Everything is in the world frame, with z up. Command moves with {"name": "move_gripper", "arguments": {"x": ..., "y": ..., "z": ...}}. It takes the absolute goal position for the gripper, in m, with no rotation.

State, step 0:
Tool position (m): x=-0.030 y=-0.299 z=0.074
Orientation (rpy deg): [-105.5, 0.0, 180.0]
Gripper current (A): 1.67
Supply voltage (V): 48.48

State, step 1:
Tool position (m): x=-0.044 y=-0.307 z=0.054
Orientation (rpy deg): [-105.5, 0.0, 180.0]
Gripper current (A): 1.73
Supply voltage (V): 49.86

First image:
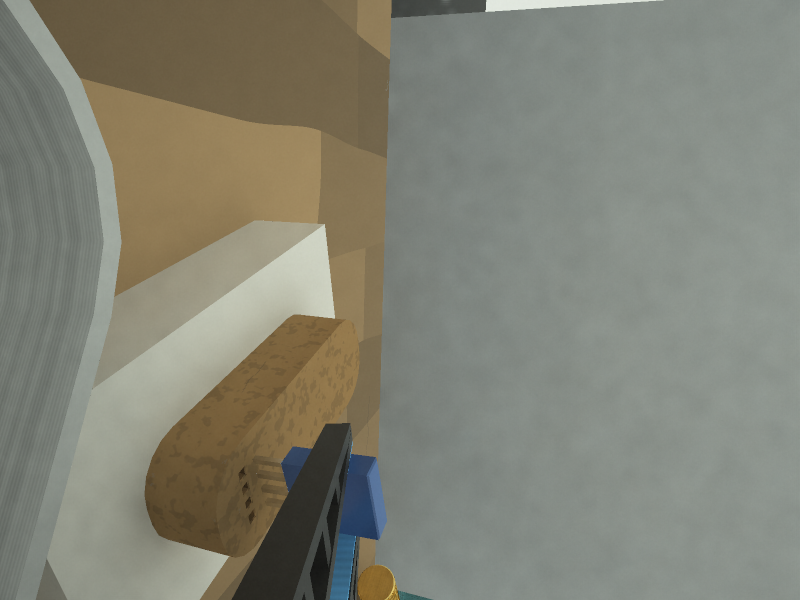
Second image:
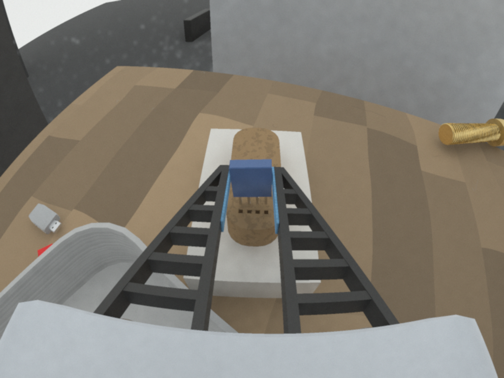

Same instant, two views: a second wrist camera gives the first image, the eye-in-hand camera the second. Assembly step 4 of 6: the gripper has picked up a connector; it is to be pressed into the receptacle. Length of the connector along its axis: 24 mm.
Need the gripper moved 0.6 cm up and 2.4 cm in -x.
{"name": "move_gripper", "arguments": {"x": -0.068, "y": -0.307, "z": 0.060}}
